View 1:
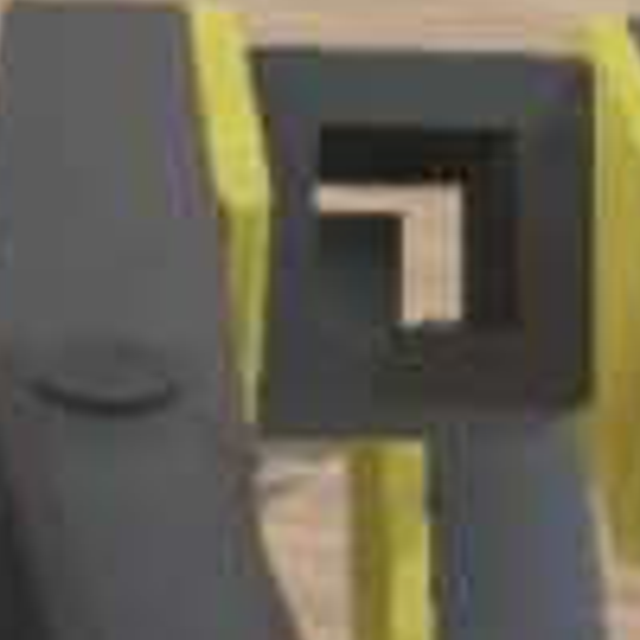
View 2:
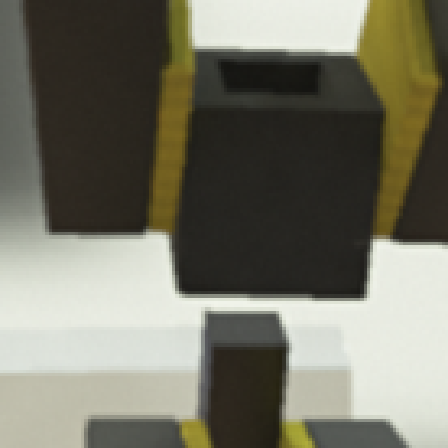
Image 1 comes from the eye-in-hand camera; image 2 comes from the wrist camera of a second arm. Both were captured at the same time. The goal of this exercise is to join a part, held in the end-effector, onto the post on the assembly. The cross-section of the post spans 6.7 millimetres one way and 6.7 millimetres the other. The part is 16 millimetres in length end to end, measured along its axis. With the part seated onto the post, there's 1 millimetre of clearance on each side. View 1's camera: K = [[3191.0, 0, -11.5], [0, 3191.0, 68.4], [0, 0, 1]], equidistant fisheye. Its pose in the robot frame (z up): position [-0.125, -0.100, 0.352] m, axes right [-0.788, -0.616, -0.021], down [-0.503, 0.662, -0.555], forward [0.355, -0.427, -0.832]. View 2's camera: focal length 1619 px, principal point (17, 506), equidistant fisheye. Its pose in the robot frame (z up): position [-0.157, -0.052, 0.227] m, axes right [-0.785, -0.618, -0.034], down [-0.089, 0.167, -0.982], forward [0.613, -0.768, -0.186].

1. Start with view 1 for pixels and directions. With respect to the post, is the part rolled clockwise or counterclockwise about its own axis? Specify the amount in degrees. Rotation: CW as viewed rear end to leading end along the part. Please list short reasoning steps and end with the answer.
Across its leading end, its midline runs from (208, 274) to (530, 282)
Matched to the post, that would run from (208, 278) to (529, 277)
So it's rolled about 1° clockwise
Answer: clockwise, 1°
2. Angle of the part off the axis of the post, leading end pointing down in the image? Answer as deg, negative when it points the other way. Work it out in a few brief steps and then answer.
Leading end at (370, 278)
10 mm back along its center line: (399, 246)
If it were straight, that would be at (399, 246)
The difference has a component of 0.0 px down in the image
At about 22.37 px/mm, that's 0.0 / 22.37 = 0.0 mm
Its rear end leans asin(0.0 / 10) = 0° that way
Answer: 0
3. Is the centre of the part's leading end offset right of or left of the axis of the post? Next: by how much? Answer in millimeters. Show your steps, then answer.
Leading end at (370, 278), post at (336, 277)
Gap along the axis ≈ 6.6 mm
Pushed straight on, it lands at (352, 297)
Its miss has a component of 16.2 px right
Scale that way ≈ 20.08 px/mm
Offset = 16.2 / 20.08 = 0.8 mm
Answer: right, 0.8 mm
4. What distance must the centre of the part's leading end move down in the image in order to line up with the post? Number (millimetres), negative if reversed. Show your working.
Leading end at (370, 278), post at (336, 277)
Gap along the axis ≈ 6.6 mm
Pushed straight on, it lands at (352, 297)
Its miss has a component of 19.7 px down in the image
Scale that way ≈ 20.08 px/mm
Offset = 19.7 / 20.08 = 1.0 mm
Answer: -1.0
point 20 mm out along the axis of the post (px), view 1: (391, 212)
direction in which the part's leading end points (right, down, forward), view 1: [-0.01, 0.20, 0.98]
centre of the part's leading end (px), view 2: (262, 260)
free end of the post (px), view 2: (246, 327)
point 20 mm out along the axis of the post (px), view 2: (261, 102)
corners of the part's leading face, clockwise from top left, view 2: (164, 222), (339, 226), (368, 303), (175, 298)
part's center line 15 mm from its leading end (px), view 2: (274, 86)
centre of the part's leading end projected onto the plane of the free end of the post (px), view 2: (256, 332)
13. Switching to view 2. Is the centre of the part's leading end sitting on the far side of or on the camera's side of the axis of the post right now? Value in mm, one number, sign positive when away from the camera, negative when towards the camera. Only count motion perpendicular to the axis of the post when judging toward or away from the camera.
-0.8
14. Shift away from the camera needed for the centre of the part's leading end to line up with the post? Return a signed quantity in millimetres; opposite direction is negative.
+0.8
